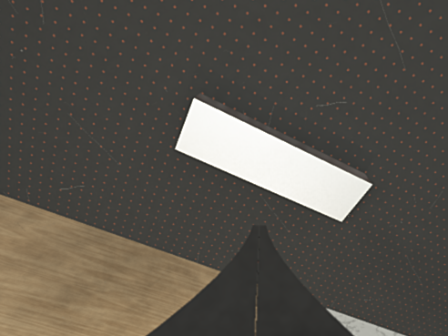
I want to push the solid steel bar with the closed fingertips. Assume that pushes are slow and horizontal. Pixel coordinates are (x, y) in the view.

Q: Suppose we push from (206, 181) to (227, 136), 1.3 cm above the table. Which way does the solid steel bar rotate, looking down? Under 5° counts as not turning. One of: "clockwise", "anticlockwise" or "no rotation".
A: clockwise

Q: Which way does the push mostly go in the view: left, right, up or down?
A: up
